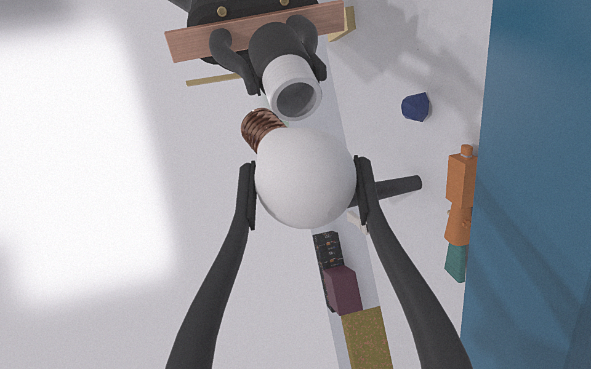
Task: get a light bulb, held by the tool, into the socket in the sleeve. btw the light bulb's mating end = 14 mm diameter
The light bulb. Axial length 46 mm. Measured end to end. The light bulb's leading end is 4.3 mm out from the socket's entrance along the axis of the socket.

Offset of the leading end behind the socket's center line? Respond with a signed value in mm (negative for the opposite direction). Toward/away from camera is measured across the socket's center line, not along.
0.5
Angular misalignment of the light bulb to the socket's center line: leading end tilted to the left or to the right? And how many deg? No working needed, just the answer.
17° left
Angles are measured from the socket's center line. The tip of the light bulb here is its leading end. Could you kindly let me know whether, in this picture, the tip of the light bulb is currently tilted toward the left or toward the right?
The tip is tilted toward the left.
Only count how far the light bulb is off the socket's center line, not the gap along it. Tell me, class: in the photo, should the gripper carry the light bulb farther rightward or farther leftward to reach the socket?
It should carry it farther rightward.
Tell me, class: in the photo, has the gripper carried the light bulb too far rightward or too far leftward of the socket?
It has carried it too far leftward.
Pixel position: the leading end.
(257, 124)
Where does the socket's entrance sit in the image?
(296, 100)
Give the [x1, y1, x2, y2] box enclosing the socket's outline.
[276, 82, 316, 117]
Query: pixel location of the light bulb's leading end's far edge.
(263, 137)
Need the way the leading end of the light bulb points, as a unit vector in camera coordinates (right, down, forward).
[-0.50, -0.61, 0.62]
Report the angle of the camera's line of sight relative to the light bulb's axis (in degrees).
41
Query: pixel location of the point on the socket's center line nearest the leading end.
(299, 107)
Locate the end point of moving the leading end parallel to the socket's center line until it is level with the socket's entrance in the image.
(255, 117)
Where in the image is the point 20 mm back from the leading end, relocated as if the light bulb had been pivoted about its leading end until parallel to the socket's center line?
(268, 164)
